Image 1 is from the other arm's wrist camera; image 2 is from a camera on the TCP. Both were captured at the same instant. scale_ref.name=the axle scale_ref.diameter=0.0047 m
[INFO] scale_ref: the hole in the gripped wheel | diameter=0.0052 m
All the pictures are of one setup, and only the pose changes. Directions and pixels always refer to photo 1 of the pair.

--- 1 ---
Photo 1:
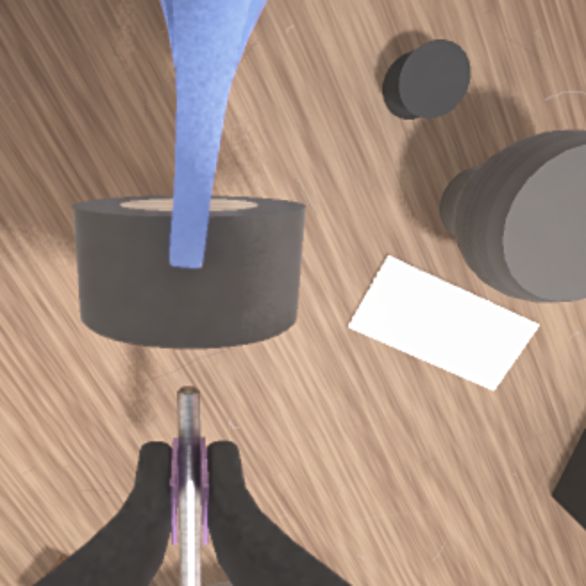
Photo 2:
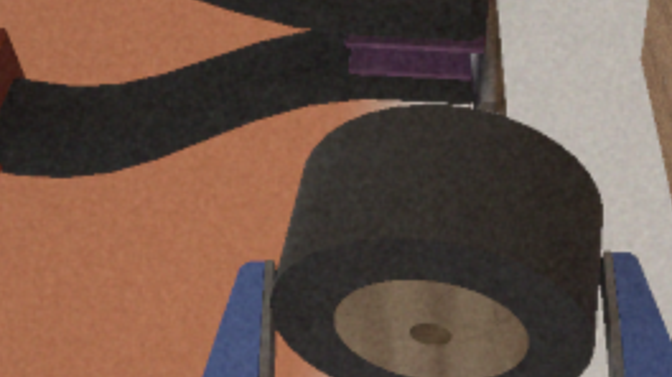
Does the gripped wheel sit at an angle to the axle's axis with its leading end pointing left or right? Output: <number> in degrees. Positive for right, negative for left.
-0.8
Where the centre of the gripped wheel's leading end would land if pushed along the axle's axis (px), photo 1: (189, 394)
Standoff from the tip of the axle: 14.7 mm

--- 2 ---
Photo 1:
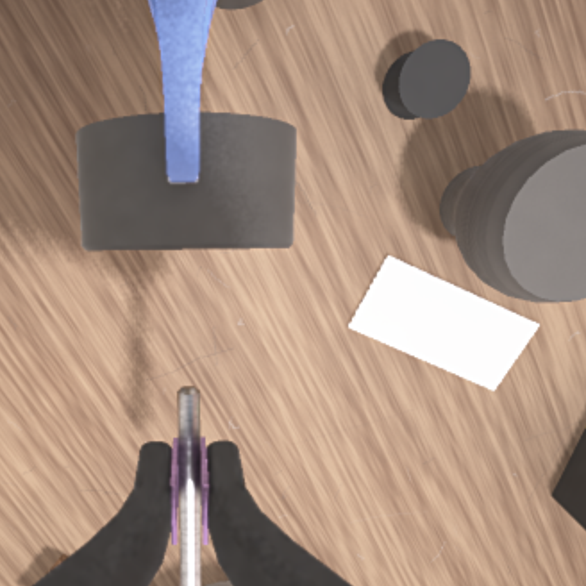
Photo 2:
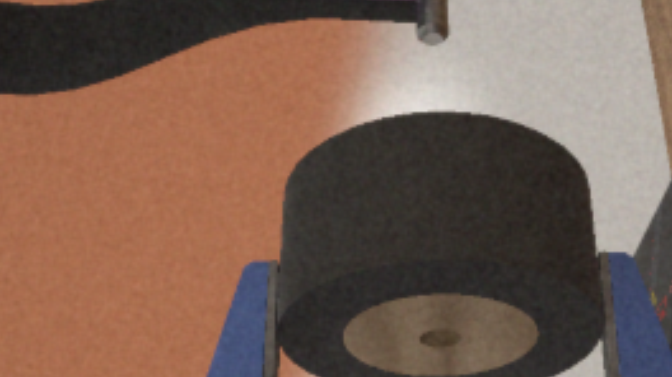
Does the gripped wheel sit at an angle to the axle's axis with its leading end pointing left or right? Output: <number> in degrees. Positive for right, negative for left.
0.0
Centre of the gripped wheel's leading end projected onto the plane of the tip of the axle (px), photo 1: (188, 387)
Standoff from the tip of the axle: 26.7 mm

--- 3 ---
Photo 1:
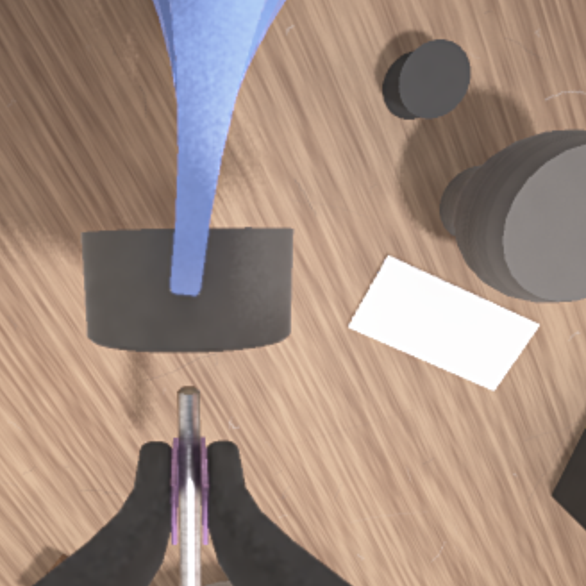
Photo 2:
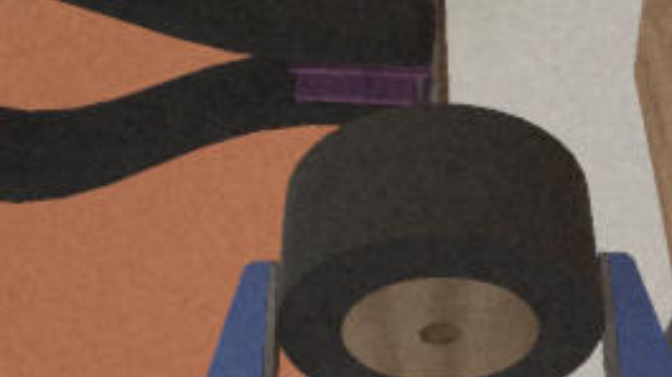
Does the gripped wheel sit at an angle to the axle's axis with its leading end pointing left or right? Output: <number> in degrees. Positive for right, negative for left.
0.3
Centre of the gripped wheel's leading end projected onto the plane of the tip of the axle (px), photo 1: (189, 386)
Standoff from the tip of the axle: 10.2 mm

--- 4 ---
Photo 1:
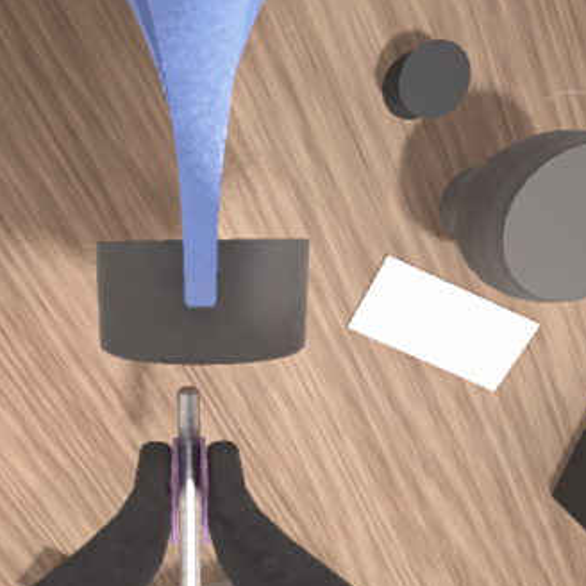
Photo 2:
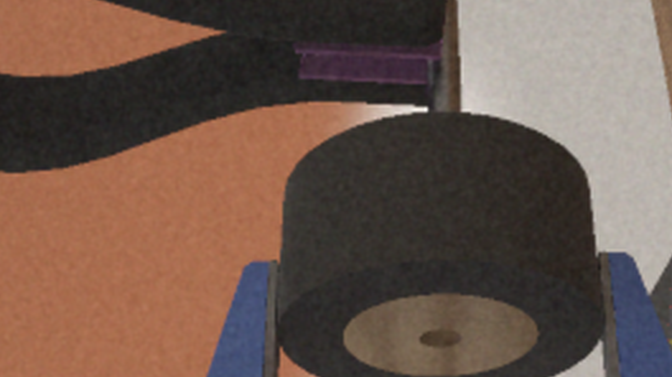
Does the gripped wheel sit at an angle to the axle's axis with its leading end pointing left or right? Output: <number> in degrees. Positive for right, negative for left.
0.0
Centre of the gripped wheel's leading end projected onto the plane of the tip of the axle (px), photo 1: (202, 388)
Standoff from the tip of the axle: 8.4 mm

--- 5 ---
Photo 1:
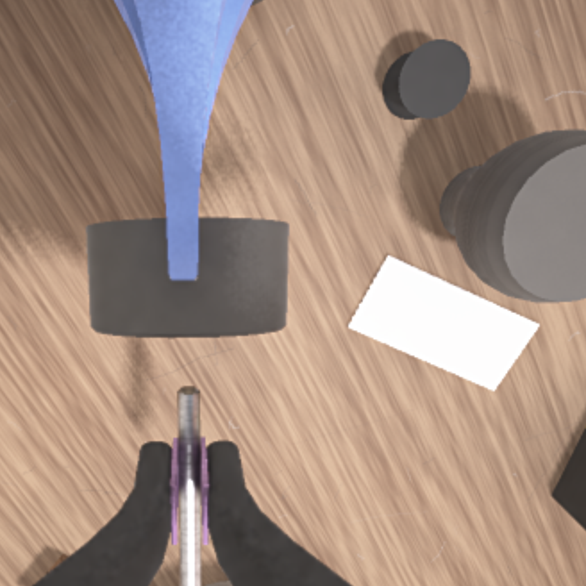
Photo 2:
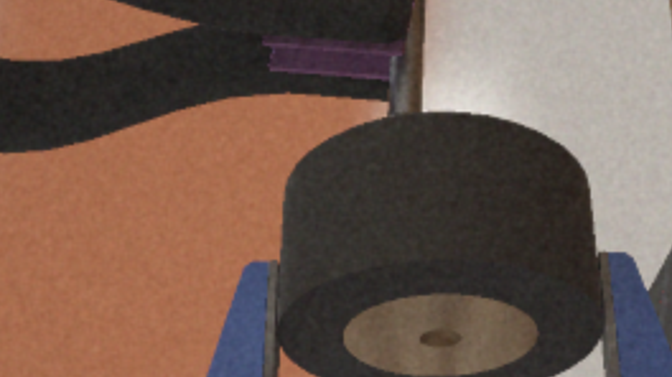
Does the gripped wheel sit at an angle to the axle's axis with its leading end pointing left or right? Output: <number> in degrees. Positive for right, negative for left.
0.0
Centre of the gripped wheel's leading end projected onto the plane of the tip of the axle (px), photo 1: (188, 382)
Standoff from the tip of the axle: 11.2 mm
